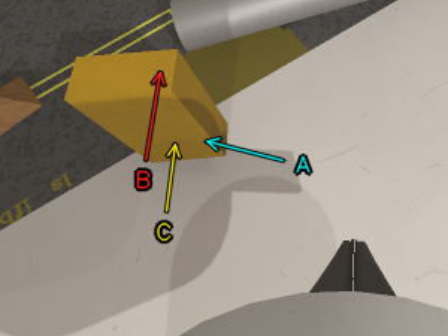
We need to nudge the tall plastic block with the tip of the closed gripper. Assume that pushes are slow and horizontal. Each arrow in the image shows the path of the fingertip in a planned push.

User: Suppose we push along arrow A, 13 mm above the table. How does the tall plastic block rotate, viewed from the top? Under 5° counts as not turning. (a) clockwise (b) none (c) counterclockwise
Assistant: b
